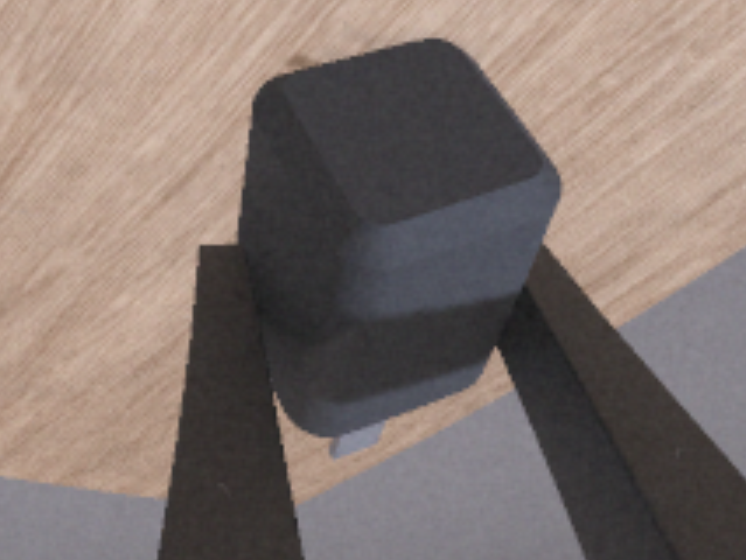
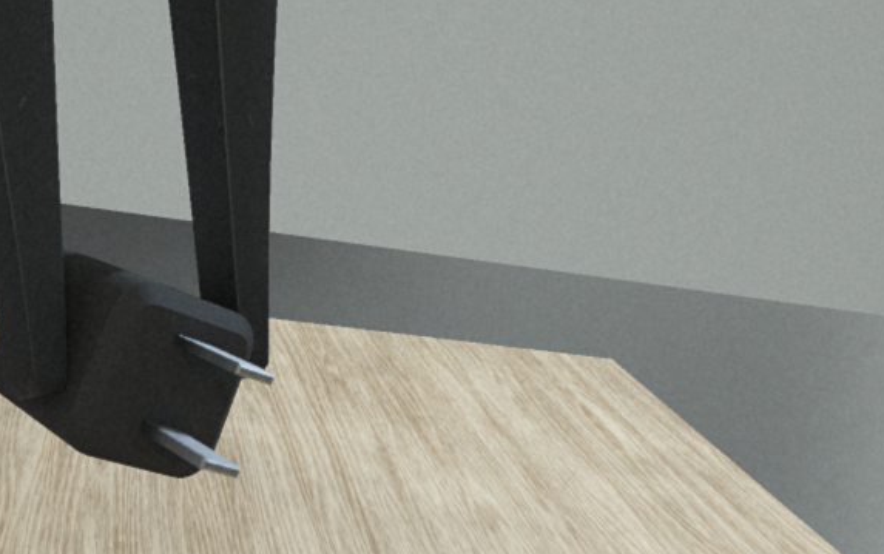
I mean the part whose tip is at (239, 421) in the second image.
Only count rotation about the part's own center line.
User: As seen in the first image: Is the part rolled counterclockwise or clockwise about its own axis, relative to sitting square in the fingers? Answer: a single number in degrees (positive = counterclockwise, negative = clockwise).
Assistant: 19
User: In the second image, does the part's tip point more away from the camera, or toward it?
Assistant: toward
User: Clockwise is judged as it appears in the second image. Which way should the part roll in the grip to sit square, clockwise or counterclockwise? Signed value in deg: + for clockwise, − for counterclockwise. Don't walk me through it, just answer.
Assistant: -19
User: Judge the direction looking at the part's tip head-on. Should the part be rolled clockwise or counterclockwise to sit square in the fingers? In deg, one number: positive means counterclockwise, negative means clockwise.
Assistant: 19
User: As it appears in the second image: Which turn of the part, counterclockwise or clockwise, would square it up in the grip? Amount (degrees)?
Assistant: 19° counterclockwise
